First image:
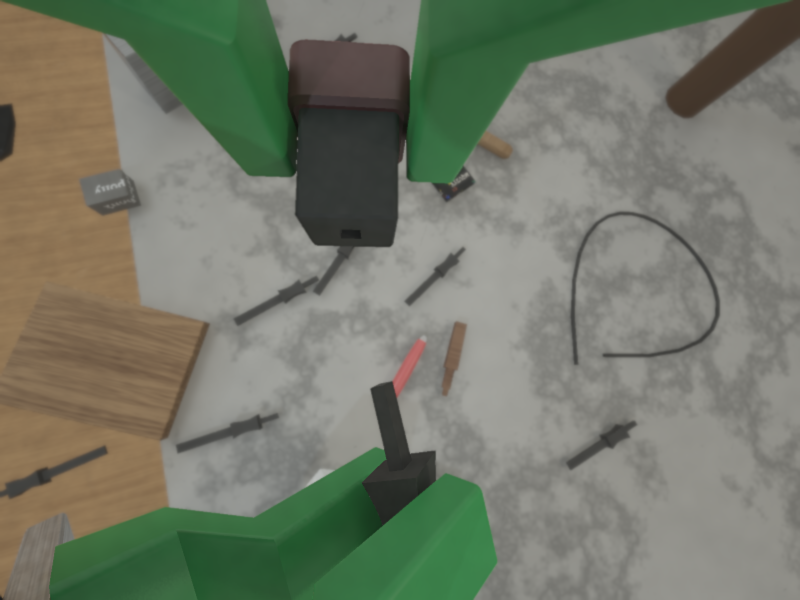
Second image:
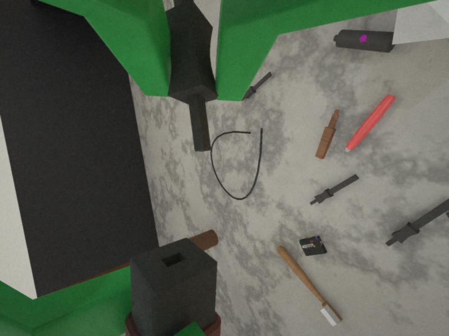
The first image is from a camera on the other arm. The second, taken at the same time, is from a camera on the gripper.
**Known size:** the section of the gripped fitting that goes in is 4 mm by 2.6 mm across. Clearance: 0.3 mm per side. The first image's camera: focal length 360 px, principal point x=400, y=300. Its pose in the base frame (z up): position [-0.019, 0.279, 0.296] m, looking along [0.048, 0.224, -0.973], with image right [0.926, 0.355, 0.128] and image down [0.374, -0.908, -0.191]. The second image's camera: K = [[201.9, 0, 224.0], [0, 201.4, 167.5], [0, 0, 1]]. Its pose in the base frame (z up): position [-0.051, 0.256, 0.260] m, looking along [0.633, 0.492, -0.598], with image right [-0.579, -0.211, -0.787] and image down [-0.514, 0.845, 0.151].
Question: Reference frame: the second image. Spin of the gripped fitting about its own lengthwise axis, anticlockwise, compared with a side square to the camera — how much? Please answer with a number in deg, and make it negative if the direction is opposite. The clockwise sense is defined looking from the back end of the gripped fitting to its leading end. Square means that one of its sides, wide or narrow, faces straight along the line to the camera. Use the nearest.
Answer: -28
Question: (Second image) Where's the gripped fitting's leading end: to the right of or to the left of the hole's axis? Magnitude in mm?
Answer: right, 6.3 mm
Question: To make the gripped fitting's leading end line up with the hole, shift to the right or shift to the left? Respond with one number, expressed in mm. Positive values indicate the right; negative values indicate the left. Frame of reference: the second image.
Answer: -6.3
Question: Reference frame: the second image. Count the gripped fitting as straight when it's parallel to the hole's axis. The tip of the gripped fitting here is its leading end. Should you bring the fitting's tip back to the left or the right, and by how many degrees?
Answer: The left, 8°
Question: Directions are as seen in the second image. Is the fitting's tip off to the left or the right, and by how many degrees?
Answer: The right, 8°
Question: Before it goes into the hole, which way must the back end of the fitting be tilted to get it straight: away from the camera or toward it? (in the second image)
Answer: The back end must be tilted 12° toward the camera.
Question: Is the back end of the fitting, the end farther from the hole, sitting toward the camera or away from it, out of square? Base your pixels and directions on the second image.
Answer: Away from it
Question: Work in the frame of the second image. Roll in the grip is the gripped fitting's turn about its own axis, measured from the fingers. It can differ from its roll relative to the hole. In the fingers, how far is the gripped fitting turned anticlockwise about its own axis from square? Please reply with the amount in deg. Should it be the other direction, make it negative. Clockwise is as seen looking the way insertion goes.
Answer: -28
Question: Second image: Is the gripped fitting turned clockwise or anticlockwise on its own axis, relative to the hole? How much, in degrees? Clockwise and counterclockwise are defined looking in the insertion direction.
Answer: anticlockwise, 26°
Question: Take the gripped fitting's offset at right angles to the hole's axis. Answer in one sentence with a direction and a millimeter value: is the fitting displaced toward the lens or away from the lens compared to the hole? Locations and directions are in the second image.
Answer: It is displaced 10.0 mm away from the lens.
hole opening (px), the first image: x=350, y=234
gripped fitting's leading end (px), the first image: x=381, y=384
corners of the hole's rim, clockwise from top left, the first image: x=338, y=229, x=360, y=229, x=361, y=238, x=341, y=238
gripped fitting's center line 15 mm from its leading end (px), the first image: x=402, y=473
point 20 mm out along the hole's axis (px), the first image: x=347, y=371
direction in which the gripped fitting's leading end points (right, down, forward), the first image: [-0.24, -0.96, 0.11]
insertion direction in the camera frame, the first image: [0.01, -0.99, 0.12]
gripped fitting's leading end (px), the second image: x=203, y=150
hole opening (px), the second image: x=173, y=259
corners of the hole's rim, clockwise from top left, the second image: x=161, y=259, x=179, y=252, x=186, y=258, x=167, y=267
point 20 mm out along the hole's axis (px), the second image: x=174, y=170
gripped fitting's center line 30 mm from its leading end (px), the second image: x=188, y=32
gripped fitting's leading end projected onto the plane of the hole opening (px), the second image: x=200, y=235
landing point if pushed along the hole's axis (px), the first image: x=383, y=252
